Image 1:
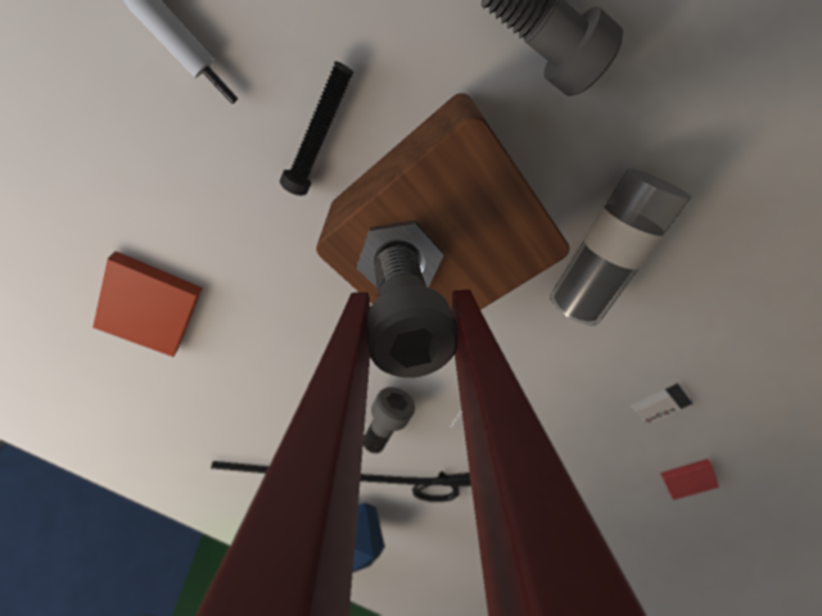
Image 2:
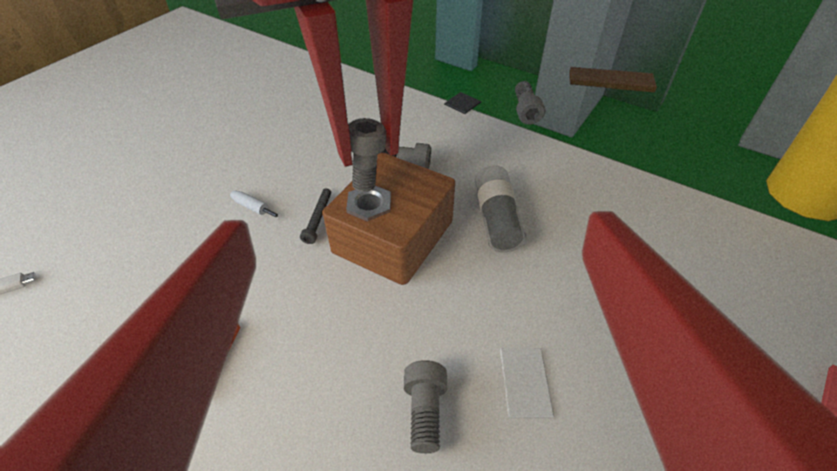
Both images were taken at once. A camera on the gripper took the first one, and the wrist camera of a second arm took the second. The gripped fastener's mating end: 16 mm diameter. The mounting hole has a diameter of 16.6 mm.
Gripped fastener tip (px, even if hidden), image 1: (396, 265)
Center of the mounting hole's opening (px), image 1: (399, 262)
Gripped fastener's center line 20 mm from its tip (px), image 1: (403, 296)
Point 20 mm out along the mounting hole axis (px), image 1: (399, 292)
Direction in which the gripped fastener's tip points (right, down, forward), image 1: [-0.14, -0.58, 0.80]
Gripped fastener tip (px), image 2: (364, 185)
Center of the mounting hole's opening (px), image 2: (368, 200)
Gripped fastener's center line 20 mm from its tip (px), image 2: (365, 160)
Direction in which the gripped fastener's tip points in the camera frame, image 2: [-0.11, 0.71, 0.70]
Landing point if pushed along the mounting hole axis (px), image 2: (365, 196)
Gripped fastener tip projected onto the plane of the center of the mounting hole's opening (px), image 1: (396, 250)
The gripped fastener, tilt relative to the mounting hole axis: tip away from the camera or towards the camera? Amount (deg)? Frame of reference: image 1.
1.2° away
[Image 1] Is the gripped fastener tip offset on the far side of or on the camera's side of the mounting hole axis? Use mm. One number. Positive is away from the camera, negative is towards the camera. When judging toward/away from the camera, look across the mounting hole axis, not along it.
-4.8
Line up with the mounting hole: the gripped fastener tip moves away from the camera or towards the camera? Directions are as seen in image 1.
Away
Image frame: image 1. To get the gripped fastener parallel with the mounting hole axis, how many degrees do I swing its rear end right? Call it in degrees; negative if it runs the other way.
-7.1
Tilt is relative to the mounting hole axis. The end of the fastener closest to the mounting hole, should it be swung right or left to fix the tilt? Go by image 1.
It should be swung right.
